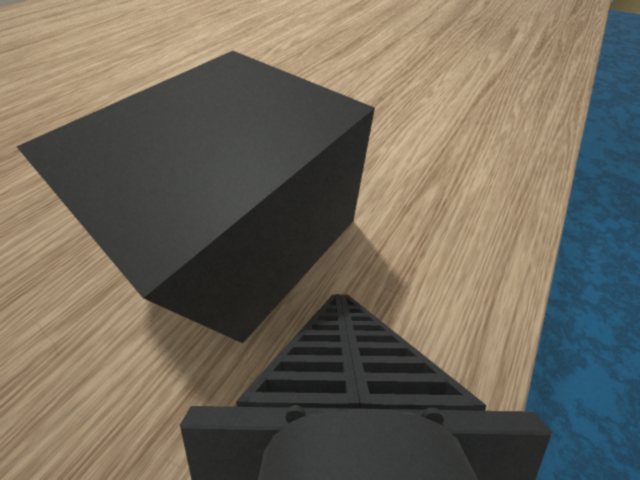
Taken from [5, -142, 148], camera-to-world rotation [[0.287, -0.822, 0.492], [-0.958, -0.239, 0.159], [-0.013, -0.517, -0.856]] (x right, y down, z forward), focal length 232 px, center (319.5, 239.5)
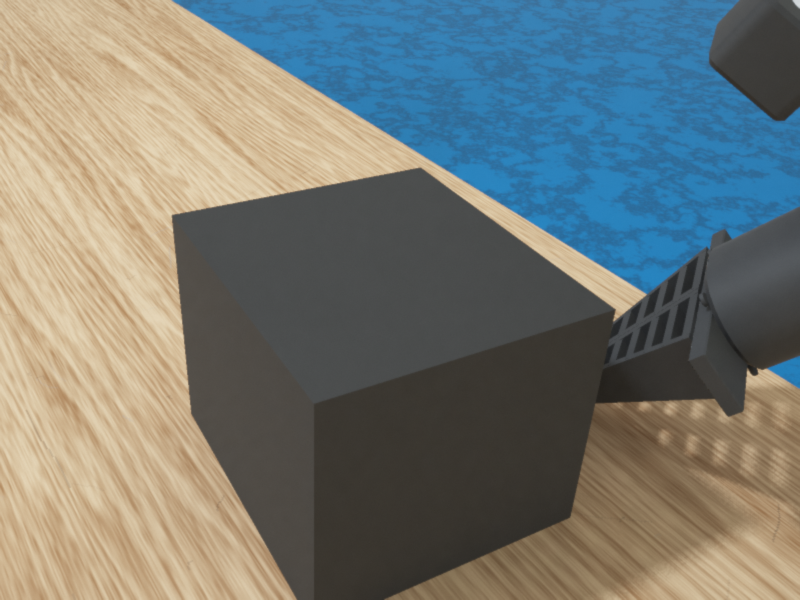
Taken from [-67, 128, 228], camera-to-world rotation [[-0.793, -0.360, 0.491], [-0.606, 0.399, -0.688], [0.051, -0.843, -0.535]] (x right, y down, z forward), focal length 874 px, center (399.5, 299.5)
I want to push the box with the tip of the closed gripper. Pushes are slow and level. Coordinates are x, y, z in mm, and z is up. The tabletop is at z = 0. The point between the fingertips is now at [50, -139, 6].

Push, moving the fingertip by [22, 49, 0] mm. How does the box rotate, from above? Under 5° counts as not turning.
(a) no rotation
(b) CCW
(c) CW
a

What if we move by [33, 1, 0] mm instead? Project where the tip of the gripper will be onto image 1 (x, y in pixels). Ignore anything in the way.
[349, 253]

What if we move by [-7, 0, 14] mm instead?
[338, 302]
